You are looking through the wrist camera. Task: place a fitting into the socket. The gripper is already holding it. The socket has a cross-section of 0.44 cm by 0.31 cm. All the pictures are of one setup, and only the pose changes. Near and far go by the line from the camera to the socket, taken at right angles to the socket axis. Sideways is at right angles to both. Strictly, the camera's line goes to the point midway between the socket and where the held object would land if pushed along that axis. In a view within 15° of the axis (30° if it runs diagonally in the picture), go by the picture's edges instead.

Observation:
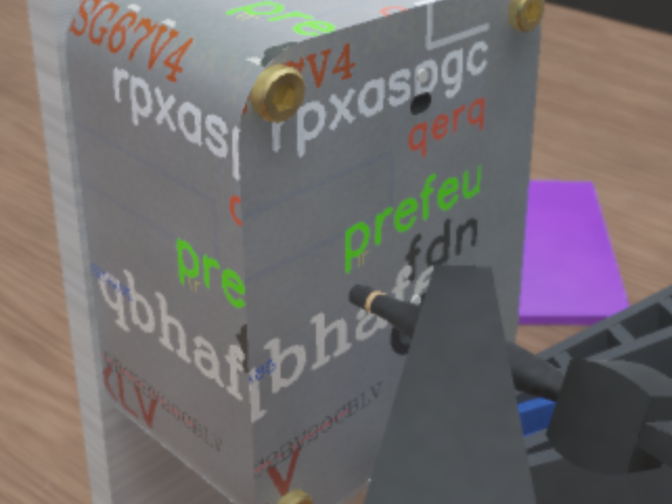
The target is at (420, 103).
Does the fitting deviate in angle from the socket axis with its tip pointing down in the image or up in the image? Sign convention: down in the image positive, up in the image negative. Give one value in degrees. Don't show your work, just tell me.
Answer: 4
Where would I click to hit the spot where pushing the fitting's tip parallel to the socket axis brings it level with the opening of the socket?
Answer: (309, 265)

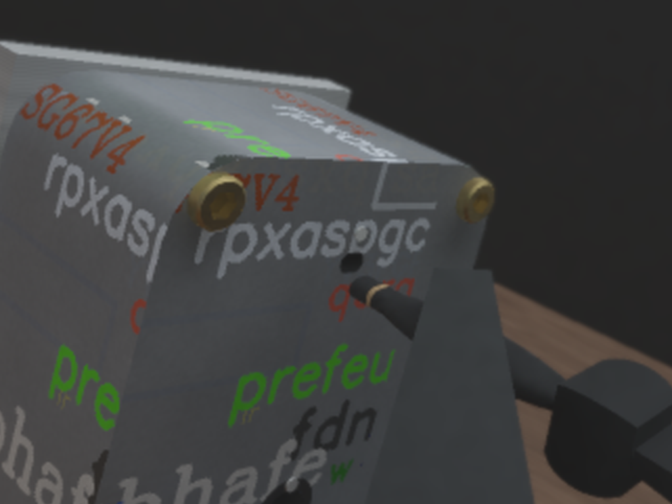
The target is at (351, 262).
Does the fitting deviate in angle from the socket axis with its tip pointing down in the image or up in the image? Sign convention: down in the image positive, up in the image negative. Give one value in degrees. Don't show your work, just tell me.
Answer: 1
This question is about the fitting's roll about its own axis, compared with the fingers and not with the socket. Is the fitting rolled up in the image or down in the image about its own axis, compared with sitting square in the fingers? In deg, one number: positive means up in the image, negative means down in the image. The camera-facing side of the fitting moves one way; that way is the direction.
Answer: 11
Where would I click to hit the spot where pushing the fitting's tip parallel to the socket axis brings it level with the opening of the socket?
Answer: (320, 262)

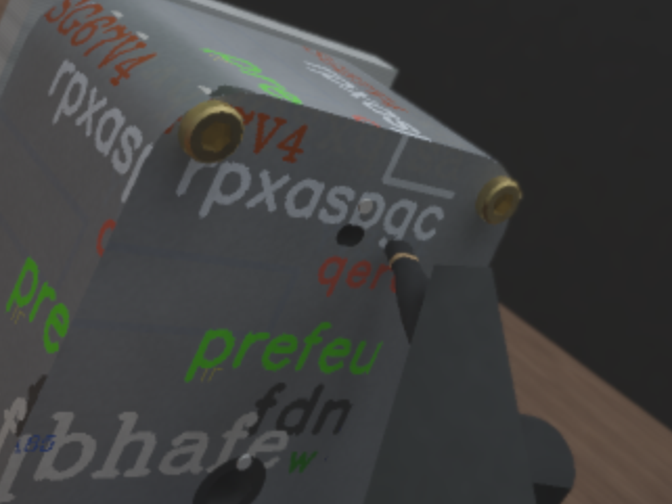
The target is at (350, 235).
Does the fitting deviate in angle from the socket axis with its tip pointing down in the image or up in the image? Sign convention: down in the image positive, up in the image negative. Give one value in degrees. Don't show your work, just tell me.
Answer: -16
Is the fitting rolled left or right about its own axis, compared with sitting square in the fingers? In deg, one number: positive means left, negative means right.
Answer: -28
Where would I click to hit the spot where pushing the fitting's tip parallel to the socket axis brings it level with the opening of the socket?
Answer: (394, 245)

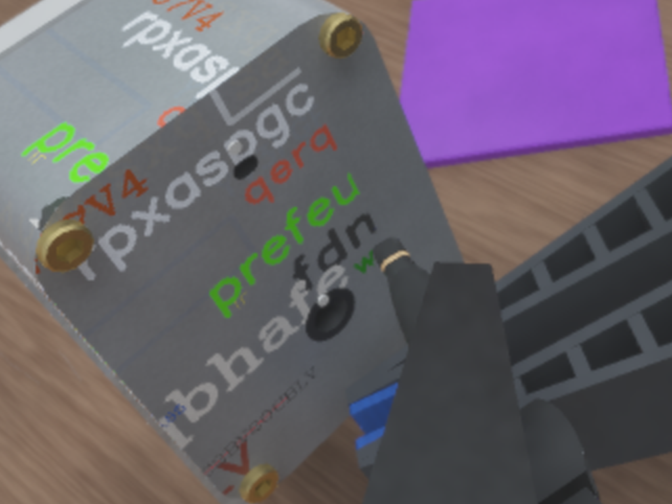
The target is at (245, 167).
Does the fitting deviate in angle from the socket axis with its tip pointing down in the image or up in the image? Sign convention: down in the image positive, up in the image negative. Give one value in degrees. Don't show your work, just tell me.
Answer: -15
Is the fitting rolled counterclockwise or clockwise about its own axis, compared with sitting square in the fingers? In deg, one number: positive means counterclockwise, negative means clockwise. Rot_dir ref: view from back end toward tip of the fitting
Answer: 24
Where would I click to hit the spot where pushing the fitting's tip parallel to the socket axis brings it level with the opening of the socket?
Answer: (260, 157)
